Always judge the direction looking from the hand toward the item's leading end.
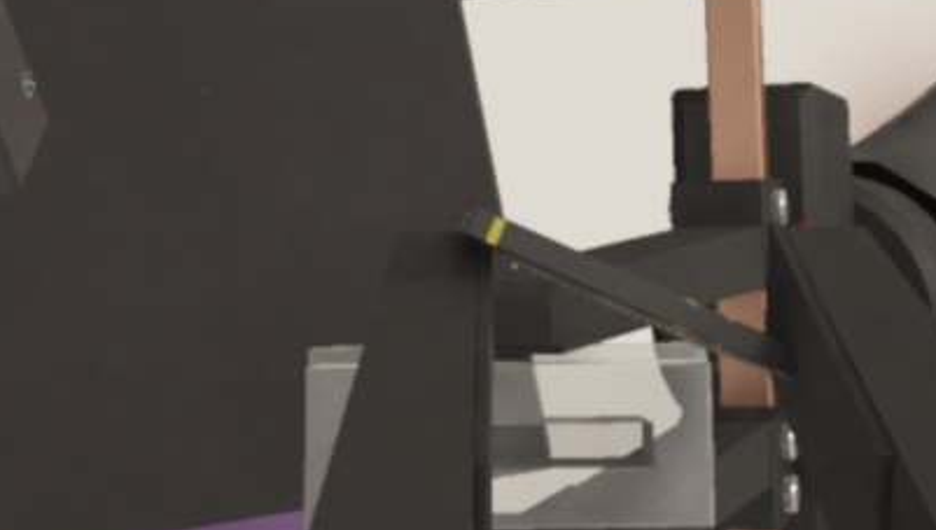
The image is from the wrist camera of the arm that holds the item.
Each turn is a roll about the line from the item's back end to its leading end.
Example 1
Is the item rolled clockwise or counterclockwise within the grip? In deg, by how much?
24° clockwise
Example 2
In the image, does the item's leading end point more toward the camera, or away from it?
away
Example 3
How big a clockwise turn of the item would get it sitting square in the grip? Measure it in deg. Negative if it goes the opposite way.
-24
